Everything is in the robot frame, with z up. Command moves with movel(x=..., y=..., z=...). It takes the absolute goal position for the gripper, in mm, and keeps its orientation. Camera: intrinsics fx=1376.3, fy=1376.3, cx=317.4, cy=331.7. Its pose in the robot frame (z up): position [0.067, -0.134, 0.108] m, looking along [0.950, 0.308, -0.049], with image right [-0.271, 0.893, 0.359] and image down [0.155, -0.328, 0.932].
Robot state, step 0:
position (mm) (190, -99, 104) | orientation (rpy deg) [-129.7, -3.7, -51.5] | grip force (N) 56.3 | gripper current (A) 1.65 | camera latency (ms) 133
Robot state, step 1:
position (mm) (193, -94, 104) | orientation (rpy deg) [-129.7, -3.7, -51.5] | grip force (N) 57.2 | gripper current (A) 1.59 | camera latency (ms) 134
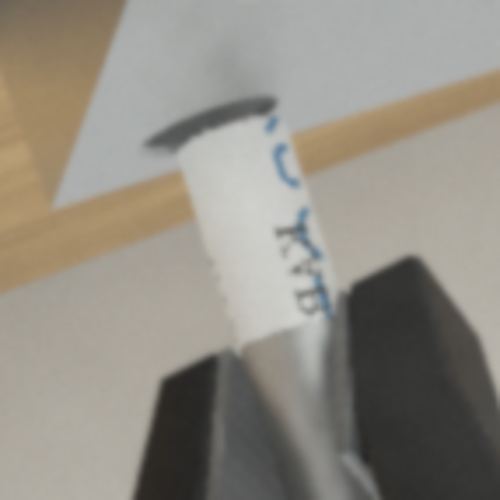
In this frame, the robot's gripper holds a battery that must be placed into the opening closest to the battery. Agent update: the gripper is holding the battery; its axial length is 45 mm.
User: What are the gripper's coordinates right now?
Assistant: (193, -94, 104)
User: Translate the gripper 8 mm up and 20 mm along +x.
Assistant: movel(x=213, y=-94, z=112)
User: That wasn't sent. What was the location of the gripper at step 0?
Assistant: (190, -99, 104)
